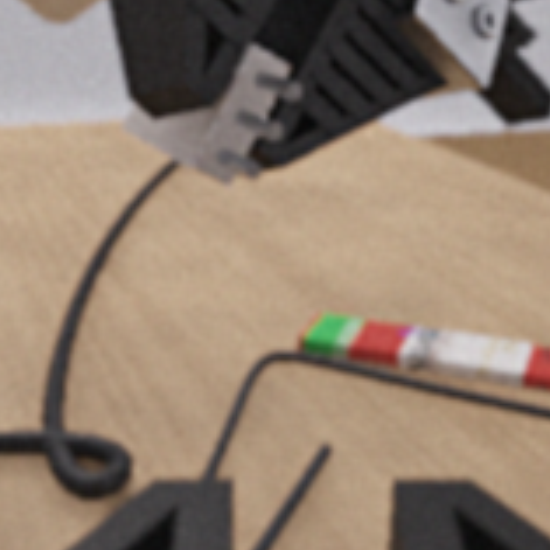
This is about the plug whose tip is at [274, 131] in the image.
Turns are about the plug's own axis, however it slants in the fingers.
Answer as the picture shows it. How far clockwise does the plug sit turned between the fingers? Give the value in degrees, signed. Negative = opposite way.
-12
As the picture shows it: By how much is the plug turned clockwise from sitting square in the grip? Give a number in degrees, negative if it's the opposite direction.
-12
